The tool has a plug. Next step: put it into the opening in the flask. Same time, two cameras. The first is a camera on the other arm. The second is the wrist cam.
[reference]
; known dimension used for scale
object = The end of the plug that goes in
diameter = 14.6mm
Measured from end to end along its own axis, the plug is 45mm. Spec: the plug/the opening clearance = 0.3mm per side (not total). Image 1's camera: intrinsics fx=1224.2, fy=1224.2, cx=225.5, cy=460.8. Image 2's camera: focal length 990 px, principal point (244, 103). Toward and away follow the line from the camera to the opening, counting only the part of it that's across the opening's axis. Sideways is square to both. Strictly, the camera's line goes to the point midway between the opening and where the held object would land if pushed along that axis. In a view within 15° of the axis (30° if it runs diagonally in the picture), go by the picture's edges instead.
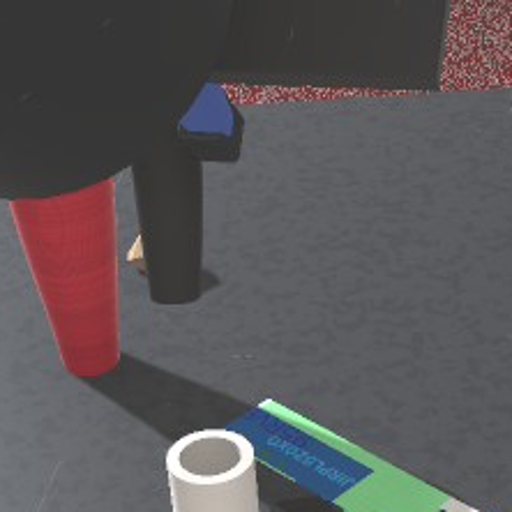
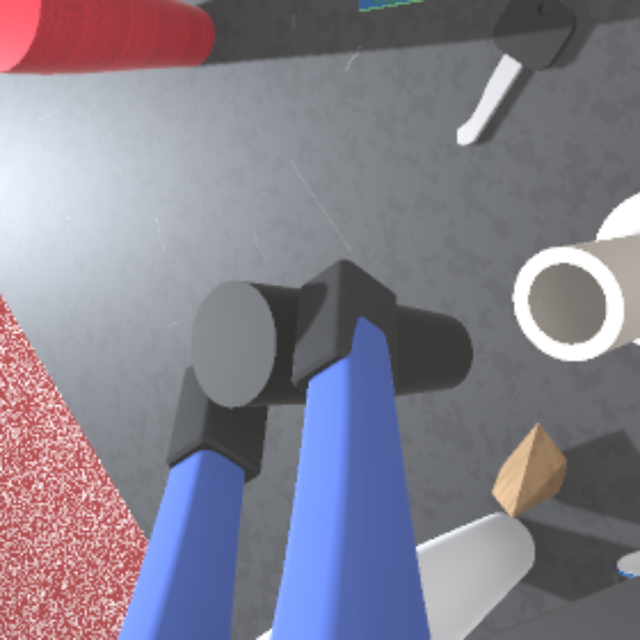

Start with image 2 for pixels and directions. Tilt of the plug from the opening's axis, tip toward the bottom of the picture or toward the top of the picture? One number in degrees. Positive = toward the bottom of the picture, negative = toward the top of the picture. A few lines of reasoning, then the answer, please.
Tip at (441, 351)
30 mm back along its center line: (311, 346)
If it were straight, that would be at (332, 384)
The difference has a component of 42.6 px toward the top of the picture
At about 7.75 px/mm, that's 42.6 / 7.75 = 5.5 mm
Its tail end leans asin(5.5 / 30) = 11° that way, so its tip points toward the bottom of the picture
Answer: 11
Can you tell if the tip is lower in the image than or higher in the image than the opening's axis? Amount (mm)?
1.7 mm lower
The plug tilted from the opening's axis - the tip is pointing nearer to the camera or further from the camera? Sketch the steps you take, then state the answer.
Tip at (441, 351)
30 mm back along its center line: (311, 346)
If it were straight, that would be at (332, 384)
The difference has a component of 11.4 px further from the camera
At about 6.01 px/mm, that's 11.4 / 6.01 = 1.9 mm
Its tail end leans asin(1.9 / 30) = 4° that way, so its tip points nearer to the camera
Answer: nearer
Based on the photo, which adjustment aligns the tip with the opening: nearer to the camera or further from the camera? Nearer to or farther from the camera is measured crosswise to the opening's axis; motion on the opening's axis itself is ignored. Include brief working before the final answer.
Image 2: tip at (441, 351), opening at (566, 303)
Image 1: tip at (175, 295), opening at (210, 456)
Let g be the gap along the axis, d the offset away from image 2's camera, and s the offset downward in image 2
s ≈ 1.7 mm
In image 2 it looks 20.3 mm out along the axis: 0.39 g + 0.92 d - 0.01 s = 20.3
In image 1 it looks 35.9 mm out along the axis: 0.79 g + 0.34 d - 0.51 s = 35.9
Solving: g = 45.3 mm, d = 2.9 mm
Answer: nearer
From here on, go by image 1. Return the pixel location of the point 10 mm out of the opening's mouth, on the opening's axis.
(206, 423)
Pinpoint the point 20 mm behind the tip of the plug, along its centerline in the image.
(169, 206)
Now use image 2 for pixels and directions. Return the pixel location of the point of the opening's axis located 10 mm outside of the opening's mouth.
(545, 309)
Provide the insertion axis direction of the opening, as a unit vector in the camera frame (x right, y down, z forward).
[0.63, 0.05, 0.77]
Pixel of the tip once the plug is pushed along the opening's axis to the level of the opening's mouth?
(555, 317)
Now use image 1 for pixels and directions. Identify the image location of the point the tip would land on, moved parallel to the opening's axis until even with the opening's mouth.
(195, 457)
